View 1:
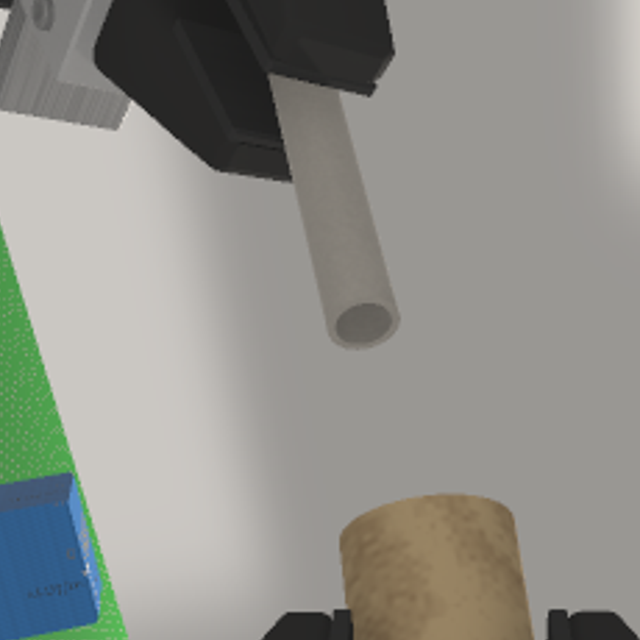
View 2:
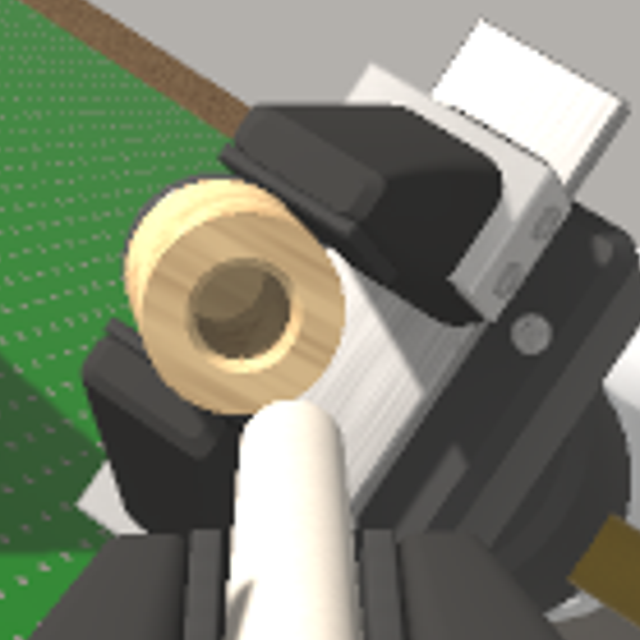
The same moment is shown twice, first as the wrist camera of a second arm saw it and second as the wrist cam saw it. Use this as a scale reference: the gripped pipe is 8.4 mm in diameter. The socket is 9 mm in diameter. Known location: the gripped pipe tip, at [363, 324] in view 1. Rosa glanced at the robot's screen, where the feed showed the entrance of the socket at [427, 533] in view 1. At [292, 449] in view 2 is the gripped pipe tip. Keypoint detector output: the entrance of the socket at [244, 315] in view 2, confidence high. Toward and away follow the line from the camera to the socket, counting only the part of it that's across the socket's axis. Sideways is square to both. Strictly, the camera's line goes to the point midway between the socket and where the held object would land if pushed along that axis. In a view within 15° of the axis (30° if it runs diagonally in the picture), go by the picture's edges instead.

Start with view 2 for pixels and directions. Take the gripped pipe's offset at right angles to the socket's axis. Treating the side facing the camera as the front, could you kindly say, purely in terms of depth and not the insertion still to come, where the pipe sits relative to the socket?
Behind it
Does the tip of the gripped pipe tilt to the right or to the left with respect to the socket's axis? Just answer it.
right
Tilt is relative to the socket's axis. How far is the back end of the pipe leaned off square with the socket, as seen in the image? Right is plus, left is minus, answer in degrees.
-8°
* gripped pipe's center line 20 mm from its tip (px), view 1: [332, 200]
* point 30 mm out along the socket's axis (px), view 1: [395, 300]
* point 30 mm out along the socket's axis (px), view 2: [297, 404]
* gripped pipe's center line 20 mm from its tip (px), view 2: [292, 536]
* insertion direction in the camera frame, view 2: [-0.14, -0.34, 0.93]
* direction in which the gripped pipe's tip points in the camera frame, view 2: [0.02, -0.34, 0.94]
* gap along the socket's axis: 25 mm
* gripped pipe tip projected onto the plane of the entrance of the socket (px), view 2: [249, 370]
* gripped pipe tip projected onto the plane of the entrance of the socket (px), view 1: [388, 525]
